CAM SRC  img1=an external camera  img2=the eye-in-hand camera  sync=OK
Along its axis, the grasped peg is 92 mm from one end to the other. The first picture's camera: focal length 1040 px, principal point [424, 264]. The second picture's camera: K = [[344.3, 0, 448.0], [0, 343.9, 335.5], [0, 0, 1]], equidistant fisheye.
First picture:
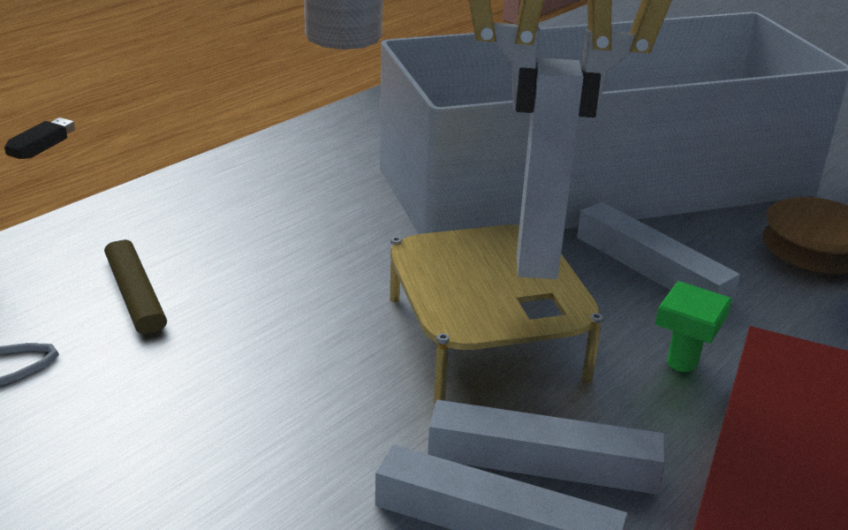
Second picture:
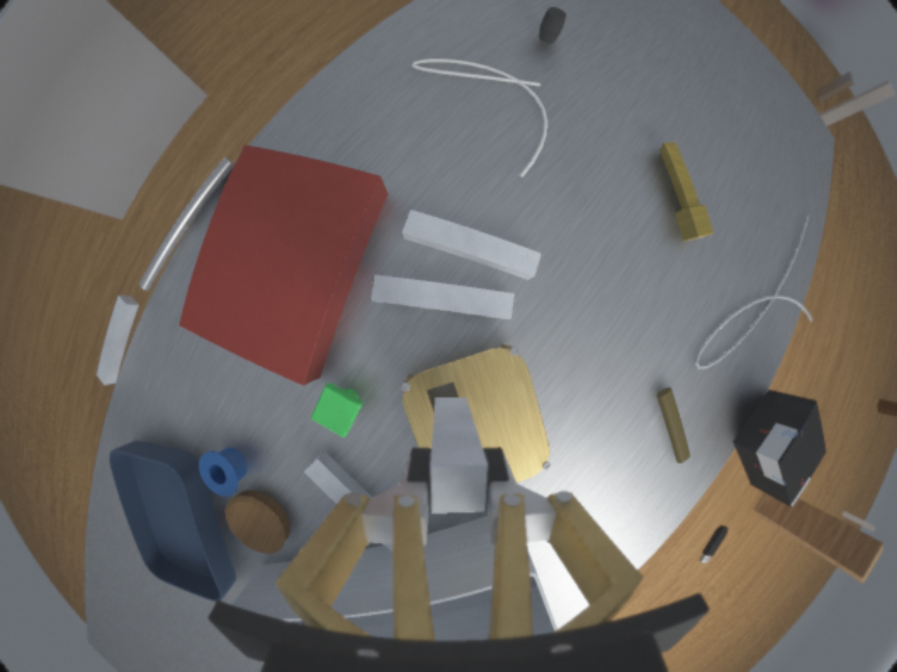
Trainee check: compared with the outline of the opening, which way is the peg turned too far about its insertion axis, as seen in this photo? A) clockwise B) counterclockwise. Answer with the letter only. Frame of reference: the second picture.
A
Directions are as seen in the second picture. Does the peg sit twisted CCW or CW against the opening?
It sits twisted 18° CW.
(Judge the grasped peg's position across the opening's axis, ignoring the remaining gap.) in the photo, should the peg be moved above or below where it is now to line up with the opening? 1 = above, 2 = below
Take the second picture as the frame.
1
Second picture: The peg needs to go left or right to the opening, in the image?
Left
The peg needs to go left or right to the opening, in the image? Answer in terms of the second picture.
Left
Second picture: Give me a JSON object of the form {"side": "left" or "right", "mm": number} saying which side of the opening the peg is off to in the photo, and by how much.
{"side": "right", "mm": 3}
